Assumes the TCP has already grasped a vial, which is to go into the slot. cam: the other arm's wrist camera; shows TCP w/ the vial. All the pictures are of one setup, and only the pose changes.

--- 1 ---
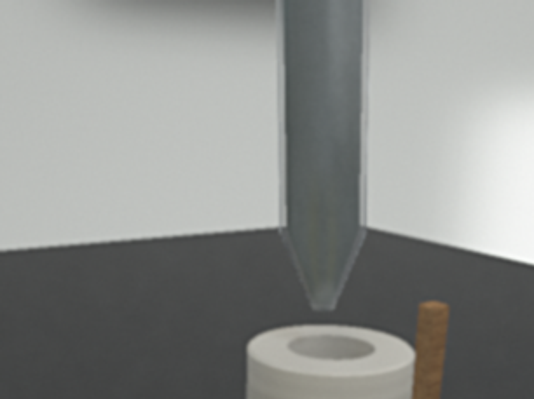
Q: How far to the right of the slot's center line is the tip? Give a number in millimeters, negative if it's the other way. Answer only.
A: -1

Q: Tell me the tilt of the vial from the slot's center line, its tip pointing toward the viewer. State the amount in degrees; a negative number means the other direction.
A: 2
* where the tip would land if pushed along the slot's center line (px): [321, 345]

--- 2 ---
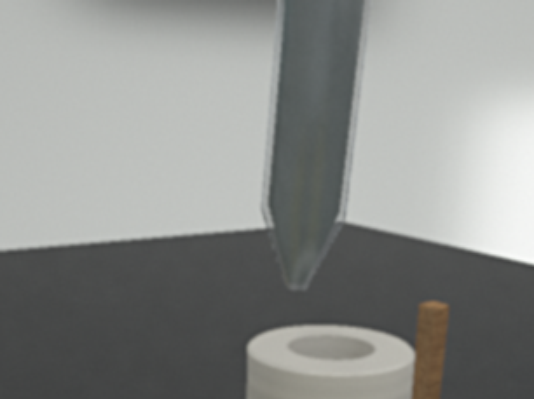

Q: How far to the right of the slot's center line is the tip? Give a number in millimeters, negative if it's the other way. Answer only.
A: -5

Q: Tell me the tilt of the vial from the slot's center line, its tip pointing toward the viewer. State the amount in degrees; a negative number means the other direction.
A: -2
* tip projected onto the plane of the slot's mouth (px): [294, 336]

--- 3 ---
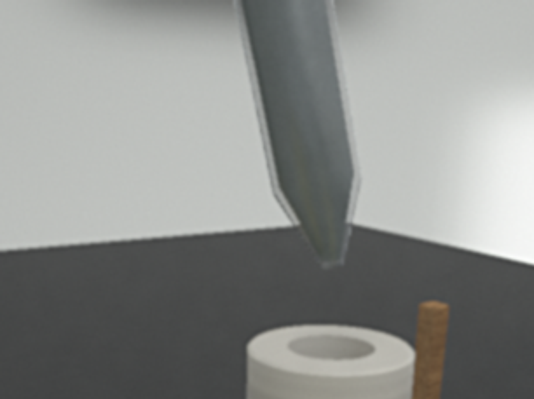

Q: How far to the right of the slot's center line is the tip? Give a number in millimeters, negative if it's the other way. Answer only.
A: 0

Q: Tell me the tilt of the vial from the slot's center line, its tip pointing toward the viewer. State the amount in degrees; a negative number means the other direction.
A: -1
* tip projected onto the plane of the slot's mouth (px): [328, 350]

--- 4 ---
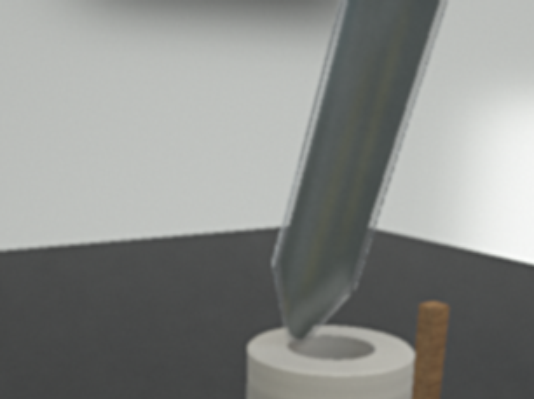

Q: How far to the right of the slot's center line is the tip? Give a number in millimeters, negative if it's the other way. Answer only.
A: -5

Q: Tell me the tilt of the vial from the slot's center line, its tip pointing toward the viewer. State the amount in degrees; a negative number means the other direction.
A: -14
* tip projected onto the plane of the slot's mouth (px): [295, 343]

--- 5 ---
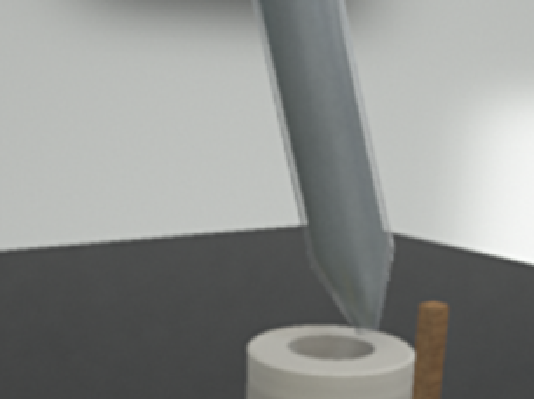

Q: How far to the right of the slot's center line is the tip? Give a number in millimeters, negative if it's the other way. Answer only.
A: 5

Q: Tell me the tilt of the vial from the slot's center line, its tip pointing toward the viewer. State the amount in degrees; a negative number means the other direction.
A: 14
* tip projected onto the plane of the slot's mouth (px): [366, 351]

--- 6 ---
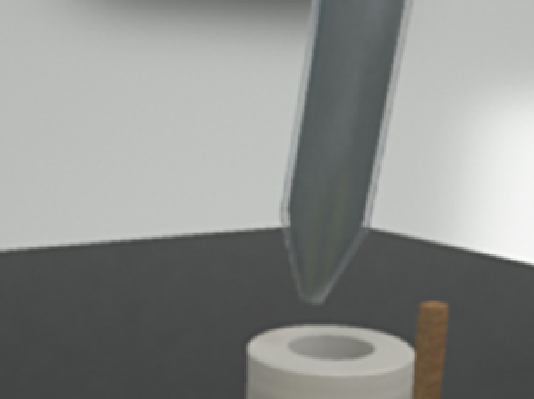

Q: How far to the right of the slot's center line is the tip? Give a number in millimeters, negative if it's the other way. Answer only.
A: -3

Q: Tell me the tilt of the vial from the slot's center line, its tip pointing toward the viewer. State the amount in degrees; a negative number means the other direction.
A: 1
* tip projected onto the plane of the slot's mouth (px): [308, 353]

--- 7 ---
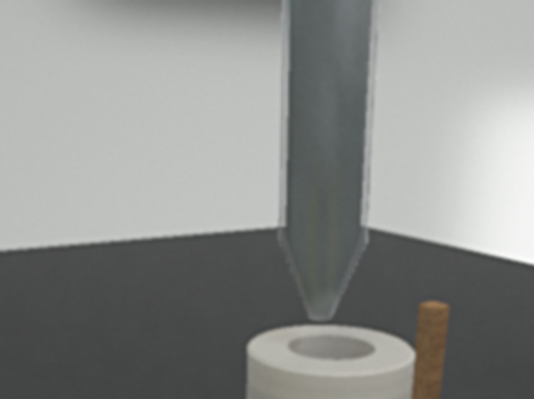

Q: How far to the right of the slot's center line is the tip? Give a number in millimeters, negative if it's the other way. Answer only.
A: -2

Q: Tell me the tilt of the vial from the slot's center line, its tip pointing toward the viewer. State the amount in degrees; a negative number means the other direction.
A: 0
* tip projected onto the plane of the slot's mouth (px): [318, 349]

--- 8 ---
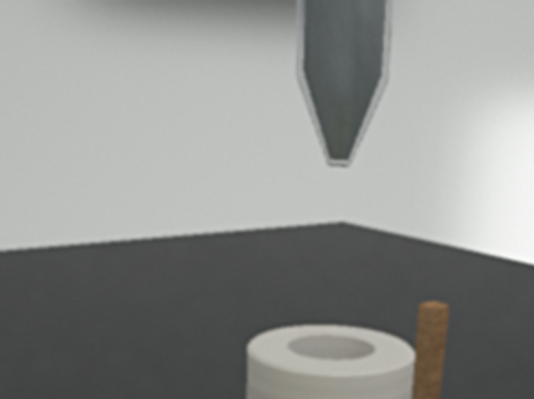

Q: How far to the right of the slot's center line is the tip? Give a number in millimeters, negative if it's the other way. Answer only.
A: 0

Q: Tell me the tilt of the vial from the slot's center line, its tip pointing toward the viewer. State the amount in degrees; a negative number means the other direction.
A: 0
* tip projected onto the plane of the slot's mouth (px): [331, 346]
